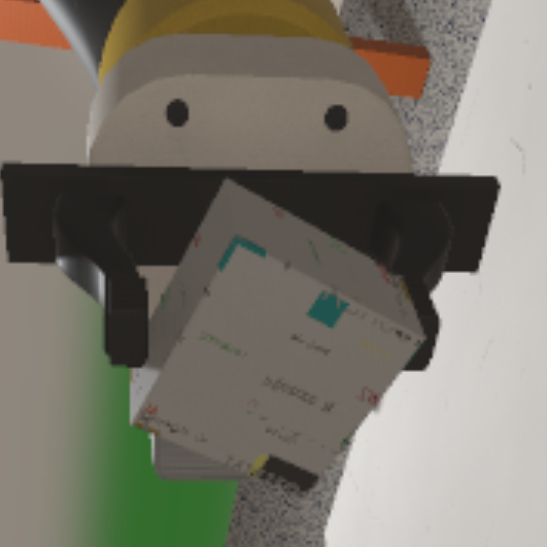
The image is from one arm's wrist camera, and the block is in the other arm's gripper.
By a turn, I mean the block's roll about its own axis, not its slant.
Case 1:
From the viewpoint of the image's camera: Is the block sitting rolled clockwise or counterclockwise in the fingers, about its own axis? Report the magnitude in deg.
clockwise, 26°

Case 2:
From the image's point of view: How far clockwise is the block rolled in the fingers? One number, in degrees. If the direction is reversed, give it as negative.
26

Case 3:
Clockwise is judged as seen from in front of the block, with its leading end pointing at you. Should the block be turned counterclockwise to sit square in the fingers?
yes

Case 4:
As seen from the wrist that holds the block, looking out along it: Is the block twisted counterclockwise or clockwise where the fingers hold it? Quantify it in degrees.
counterclockwise, 26°
